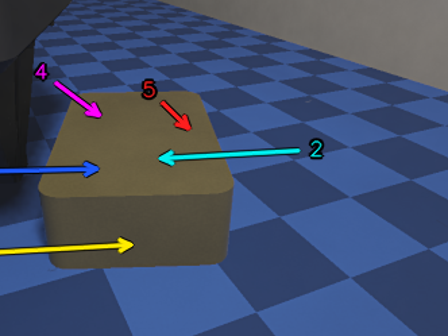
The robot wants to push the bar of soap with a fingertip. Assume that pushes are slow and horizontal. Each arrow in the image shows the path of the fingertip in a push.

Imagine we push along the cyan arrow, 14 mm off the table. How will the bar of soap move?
It slides along with almost no turn.
